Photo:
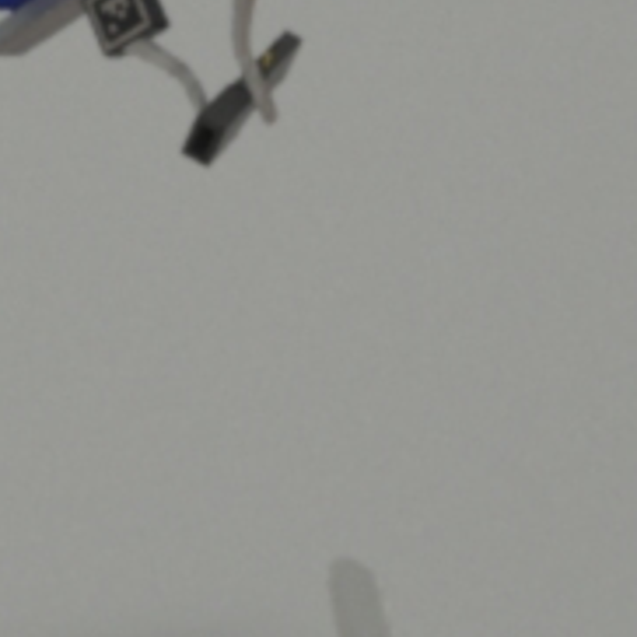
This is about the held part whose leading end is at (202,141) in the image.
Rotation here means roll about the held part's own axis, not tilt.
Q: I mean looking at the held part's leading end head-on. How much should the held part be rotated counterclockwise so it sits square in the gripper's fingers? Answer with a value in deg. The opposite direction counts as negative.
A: -31.7
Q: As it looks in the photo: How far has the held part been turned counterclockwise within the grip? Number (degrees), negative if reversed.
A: 31.7
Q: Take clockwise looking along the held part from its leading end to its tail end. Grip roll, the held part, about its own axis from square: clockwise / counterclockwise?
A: counterclockwise
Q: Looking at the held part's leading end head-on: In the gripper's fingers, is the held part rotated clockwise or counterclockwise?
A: counterclockwise
